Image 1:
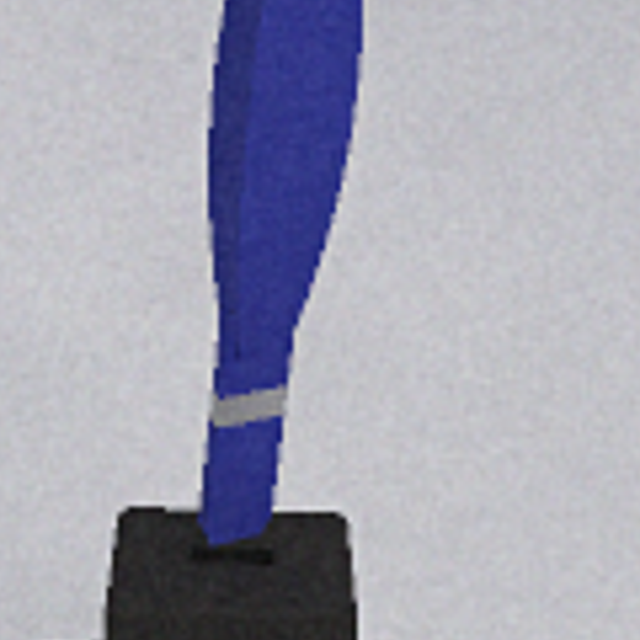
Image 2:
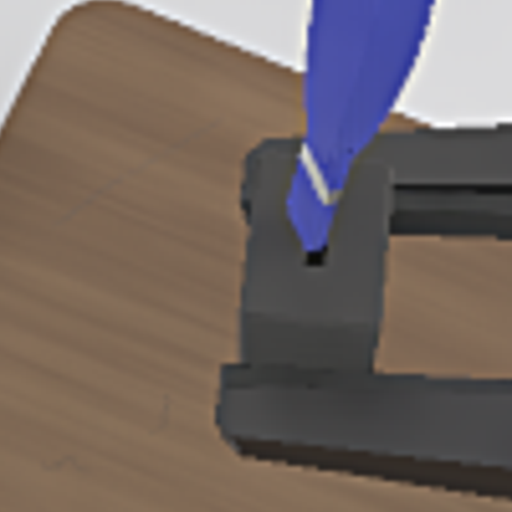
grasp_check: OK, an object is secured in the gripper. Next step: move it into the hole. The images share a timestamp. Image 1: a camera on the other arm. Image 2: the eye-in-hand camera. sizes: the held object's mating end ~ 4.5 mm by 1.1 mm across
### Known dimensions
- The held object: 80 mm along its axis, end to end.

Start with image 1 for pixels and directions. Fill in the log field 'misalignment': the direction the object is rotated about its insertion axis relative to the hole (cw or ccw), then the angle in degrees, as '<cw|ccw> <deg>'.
ccw 28
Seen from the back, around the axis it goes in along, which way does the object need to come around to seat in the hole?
Clockwise
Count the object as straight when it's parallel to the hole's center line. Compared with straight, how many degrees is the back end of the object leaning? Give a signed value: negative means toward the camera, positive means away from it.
-6°
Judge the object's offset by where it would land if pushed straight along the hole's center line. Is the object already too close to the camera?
No
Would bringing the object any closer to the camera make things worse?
No
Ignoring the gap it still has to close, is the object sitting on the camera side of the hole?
No
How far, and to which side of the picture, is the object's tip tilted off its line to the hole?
5° to the left
